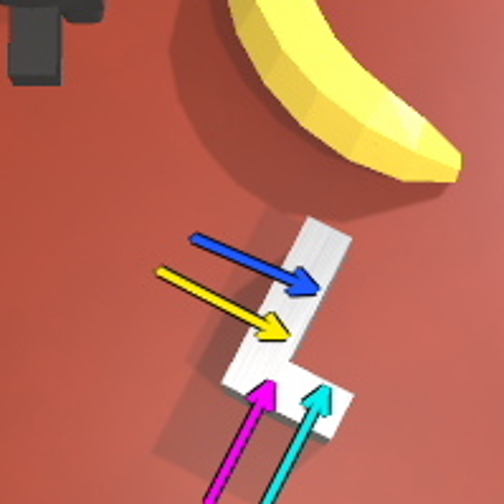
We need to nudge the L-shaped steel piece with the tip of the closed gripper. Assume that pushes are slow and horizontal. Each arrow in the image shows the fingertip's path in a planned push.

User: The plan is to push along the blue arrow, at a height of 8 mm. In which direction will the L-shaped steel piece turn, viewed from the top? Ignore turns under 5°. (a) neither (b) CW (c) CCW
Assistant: b
